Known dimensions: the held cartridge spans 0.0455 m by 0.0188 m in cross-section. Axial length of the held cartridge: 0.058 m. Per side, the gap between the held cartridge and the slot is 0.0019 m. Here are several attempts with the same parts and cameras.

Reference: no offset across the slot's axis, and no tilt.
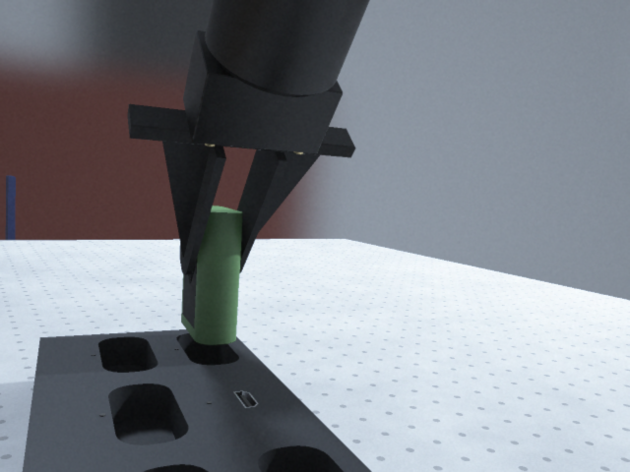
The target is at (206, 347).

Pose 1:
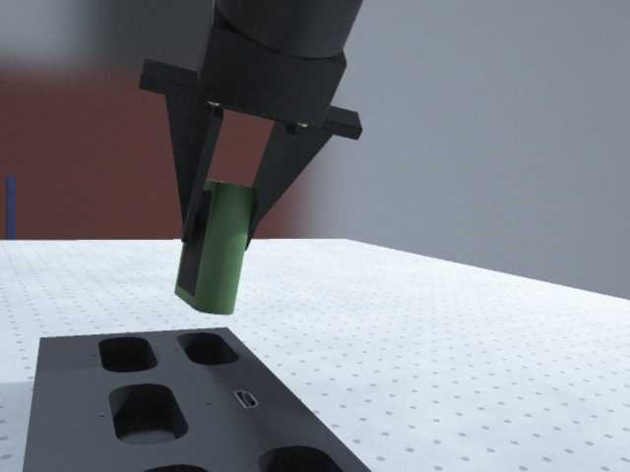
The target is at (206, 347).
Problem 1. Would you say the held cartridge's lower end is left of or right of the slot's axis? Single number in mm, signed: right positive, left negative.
-2.8

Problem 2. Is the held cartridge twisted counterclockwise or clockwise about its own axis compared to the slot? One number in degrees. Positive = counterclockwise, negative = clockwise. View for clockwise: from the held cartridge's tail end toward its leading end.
5

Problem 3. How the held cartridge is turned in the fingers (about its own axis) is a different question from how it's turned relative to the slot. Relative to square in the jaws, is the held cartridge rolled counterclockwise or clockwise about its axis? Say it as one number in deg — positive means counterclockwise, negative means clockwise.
13

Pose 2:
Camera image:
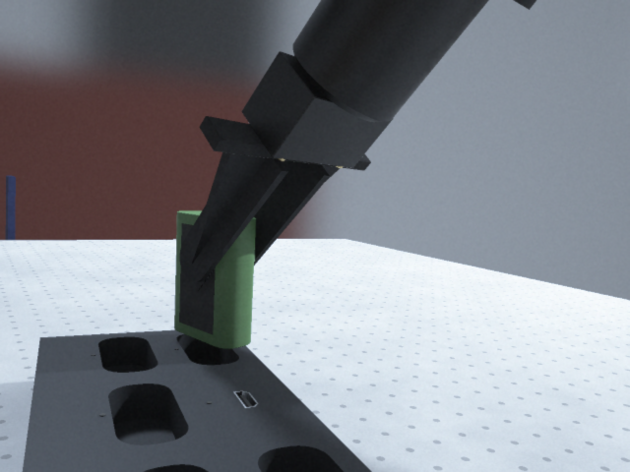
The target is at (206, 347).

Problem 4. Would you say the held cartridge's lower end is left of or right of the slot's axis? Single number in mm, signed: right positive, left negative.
2.1

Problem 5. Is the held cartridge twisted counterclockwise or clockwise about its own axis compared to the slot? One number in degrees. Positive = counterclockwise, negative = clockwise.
23

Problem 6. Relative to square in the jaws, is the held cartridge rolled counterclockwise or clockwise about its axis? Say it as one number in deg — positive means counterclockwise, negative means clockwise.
0

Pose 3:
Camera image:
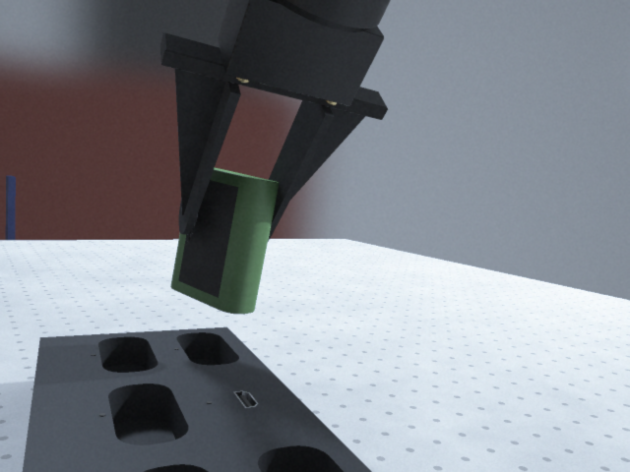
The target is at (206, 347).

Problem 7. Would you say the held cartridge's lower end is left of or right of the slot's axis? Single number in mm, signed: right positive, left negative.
1.2

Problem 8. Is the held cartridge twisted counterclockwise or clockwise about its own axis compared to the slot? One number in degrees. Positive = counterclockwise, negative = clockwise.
29

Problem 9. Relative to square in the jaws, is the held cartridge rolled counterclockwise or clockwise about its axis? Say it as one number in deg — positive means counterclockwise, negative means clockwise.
29

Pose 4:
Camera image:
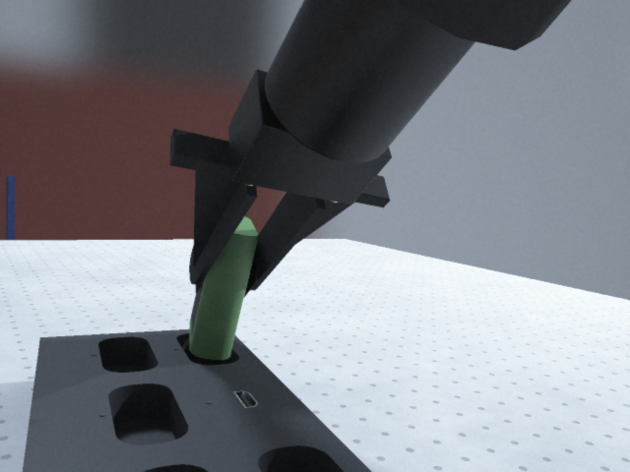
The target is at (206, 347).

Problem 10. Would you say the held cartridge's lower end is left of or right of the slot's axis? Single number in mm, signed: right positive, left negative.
0.9

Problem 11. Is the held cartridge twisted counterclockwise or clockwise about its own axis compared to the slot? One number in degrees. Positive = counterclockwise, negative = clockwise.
-11

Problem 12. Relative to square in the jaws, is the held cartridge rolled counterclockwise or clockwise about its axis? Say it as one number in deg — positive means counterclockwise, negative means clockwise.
-11

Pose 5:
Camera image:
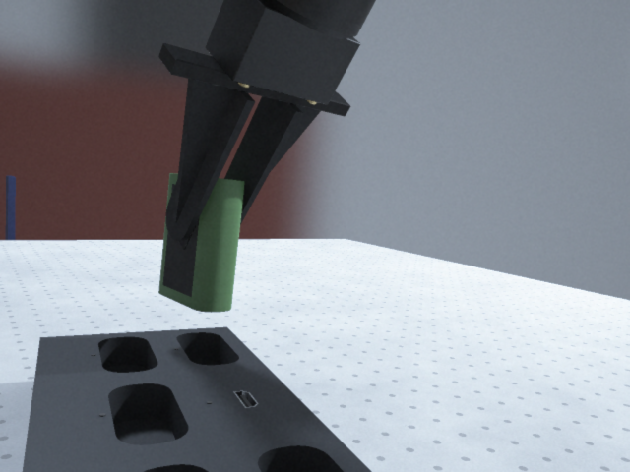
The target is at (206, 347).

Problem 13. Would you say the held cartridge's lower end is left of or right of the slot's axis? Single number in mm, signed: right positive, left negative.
-6.9

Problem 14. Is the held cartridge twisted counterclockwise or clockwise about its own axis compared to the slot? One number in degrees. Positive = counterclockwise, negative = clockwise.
18

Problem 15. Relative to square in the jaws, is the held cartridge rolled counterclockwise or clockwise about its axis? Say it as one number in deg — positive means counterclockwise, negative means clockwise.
0

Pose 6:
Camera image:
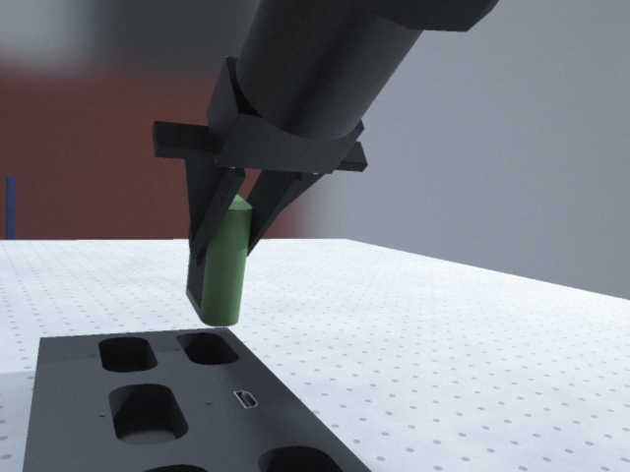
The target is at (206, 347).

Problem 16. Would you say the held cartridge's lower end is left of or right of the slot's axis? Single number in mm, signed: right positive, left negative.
1.3

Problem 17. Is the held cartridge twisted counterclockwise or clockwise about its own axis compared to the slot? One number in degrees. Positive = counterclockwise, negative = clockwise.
2

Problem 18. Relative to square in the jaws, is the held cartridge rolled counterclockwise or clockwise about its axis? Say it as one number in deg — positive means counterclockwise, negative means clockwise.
0

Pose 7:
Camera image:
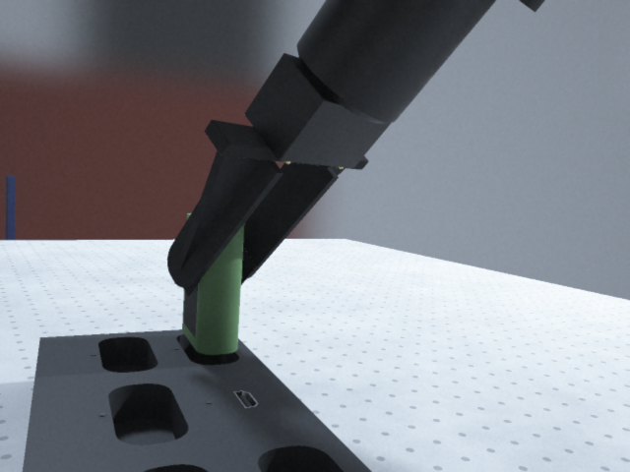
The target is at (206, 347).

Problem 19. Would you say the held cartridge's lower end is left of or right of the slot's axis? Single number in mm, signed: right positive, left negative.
0.8

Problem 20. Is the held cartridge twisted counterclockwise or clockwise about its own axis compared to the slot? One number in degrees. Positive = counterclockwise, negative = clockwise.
0

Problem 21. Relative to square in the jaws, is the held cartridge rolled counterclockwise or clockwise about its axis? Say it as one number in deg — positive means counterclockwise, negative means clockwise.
-27
